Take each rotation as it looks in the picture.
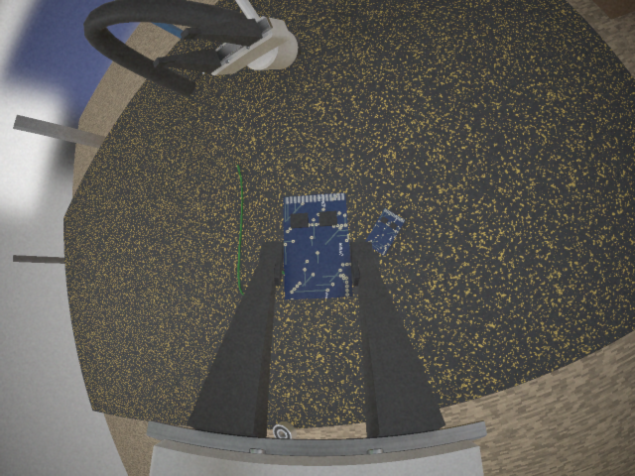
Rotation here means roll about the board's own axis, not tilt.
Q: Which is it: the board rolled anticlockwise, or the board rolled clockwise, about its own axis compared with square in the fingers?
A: Anticlockwise
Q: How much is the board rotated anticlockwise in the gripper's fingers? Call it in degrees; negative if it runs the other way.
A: 4
